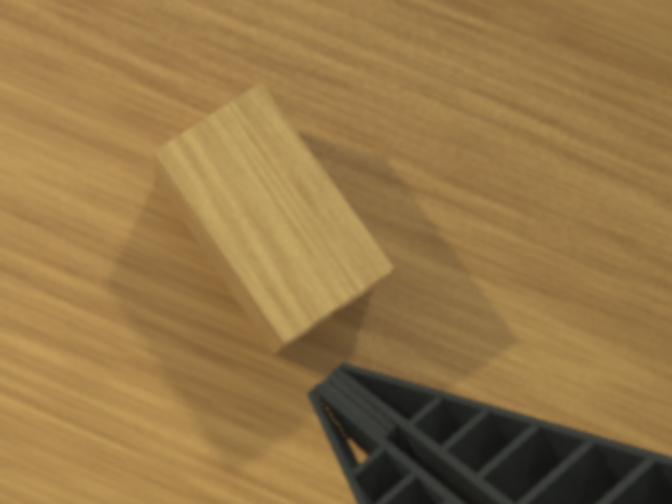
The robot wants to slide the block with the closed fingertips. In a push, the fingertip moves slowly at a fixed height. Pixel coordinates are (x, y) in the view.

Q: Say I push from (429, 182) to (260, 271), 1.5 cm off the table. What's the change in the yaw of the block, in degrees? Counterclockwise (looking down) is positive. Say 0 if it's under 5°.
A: -46
